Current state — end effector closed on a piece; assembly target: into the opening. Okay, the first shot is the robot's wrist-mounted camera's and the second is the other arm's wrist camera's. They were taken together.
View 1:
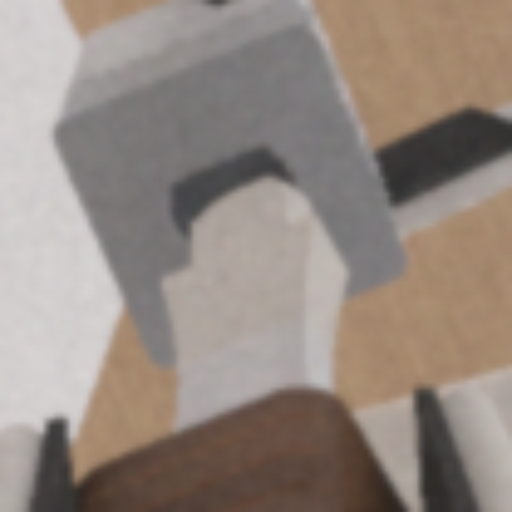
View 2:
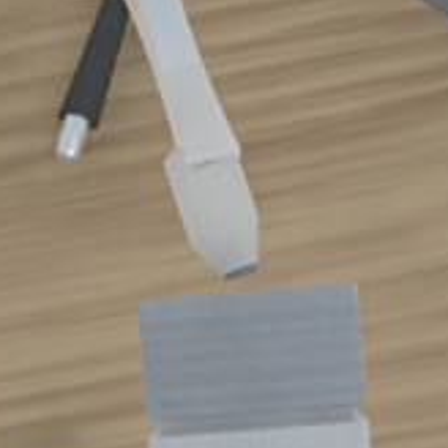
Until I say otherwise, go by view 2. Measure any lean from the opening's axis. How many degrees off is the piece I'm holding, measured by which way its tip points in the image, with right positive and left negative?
14°
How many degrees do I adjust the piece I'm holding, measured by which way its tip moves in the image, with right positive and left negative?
-14°
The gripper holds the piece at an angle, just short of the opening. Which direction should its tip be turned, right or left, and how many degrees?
Left, 14 degrees
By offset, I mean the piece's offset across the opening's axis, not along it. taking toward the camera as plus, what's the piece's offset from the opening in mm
+1.8 mm
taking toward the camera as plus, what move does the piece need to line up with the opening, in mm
-1.8 mm
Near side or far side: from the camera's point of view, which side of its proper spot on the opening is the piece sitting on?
Near side
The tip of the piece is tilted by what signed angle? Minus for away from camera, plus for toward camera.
+7°
